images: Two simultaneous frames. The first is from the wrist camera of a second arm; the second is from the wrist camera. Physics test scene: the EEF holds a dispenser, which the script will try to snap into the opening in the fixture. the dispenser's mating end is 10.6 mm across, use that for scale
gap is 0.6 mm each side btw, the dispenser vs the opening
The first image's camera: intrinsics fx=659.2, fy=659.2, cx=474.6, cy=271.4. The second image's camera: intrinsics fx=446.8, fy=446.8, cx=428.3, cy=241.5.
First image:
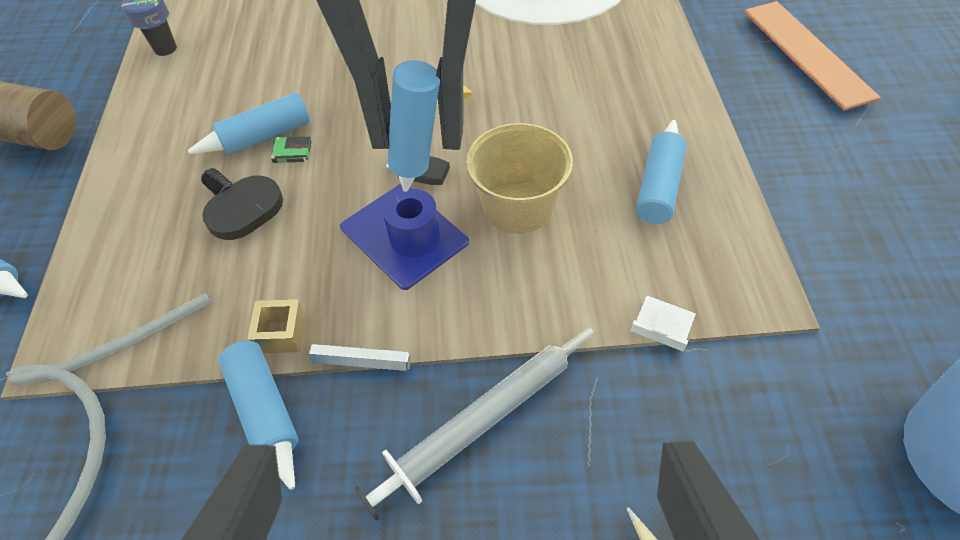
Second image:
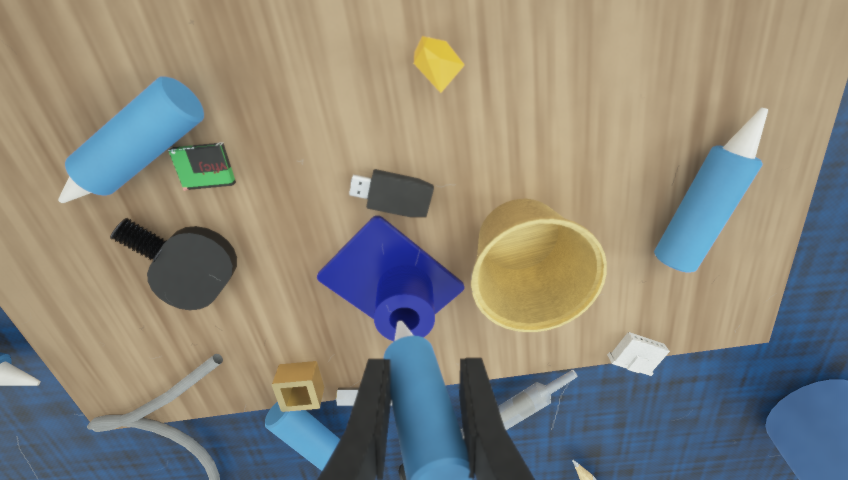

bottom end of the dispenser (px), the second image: (400, 323)
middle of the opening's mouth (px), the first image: (409, 208)
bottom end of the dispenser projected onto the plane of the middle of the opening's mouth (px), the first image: (407, 200)
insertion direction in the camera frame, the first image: [0.04, 0.57, 0.82]

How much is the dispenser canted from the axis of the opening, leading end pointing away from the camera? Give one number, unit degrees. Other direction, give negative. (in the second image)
1
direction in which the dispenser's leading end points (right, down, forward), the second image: [-0.22, -0.47, 0.85]
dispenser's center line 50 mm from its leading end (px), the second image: (431, 440)
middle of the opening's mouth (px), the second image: (404, 319)
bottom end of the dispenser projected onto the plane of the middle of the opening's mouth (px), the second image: (400, 310)

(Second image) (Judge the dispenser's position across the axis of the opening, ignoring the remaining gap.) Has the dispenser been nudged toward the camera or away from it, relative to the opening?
Toward it

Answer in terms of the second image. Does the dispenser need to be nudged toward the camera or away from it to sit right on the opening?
Away from it
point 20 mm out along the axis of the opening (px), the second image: (403, 356)

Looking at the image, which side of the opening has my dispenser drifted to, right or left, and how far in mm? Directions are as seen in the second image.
Left, 1.6 mm
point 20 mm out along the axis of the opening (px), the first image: (403, 176)

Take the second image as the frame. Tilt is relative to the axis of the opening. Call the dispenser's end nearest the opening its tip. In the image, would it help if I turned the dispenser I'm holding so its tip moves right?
Yes
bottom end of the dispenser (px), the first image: (405, 189)

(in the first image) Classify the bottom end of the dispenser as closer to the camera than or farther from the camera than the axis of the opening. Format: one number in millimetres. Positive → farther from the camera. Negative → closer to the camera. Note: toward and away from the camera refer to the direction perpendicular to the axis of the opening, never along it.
4.4

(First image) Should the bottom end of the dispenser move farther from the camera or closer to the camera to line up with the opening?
closer

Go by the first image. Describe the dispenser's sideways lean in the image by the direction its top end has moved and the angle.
Right, 10°

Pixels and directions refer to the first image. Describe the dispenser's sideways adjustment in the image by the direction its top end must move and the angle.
Left, 10°
